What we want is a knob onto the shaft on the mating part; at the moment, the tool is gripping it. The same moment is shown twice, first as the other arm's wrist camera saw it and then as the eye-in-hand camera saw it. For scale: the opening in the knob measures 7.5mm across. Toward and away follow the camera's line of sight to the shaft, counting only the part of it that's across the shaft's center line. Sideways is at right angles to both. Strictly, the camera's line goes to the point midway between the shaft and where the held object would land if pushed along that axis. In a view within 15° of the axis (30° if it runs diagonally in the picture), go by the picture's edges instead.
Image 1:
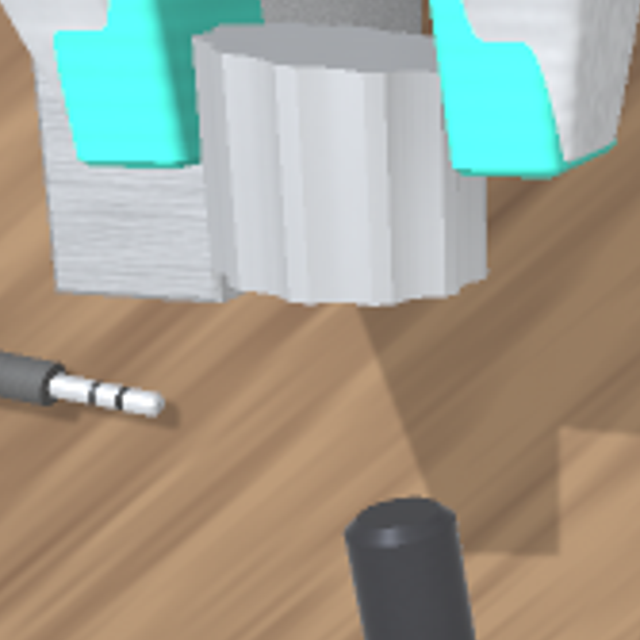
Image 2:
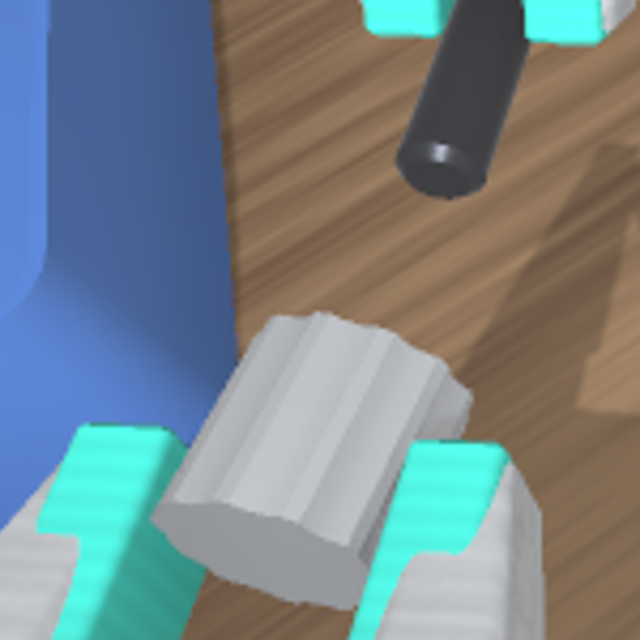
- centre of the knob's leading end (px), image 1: (355, 266)
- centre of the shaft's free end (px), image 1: (398, 512)
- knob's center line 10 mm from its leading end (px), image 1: (348, 119)
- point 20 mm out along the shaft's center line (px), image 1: (350, 241)
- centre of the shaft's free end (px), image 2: (437, 179)
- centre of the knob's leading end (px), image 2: (366, 374)
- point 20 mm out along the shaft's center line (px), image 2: (359, 395)
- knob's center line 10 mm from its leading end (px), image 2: (303, 495)
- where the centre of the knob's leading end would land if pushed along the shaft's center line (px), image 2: (436, 179)
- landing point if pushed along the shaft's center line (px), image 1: (399, 512)
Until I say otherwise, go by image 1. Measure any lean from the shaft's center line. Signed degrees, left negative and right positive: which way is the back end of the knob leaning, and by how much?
+6°
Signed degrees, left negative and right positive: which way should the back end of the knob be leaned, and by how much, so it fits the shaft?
-6°
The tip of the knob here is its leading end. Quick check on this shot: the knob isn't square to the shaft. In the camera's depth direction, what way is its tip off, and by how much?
Away from the camera, 4°
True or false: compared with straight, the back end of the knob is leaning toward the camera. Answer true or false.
true
